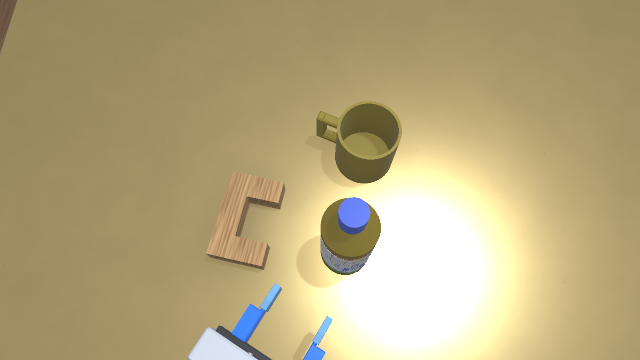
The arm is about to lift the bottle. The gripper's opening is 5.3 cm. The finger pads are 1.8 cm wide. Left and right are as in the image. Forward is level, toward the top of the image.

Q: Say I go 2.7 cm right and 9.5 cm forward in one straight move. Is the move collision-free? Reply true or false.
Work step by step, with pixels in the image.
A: Path of the gripper's tip: (303, 301) to (330, 210)
Height above the table: 8.7 cm to 8.7 cm
After 5.7 cm, a finger hits the bottle at (341, 262).
Answer: false
